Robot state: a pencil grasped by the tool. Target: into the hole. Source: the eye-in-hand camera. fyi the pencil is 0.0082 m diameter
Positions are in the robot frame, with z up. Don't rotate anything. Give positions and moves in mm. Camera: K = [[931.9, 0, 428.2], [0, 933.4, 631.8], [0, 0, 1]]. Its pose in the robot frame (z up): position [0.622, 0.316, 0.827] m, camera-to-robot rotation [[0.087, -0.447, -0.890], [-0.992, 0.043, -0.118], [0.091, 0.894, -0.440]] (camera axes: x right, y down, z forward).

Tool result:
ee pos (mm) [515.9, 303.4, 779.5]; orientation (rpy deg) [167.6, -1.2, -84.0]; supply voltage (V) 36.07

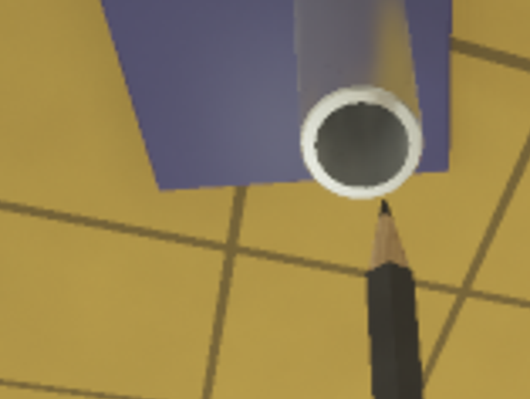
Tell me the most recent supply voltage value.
36.07 V
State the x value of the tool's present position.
515.9 mm
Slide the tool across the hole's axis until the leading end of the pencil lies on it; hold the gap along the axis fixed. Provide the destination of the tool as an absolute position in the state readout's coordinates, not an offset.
[519.3, 306.4, 779.5]
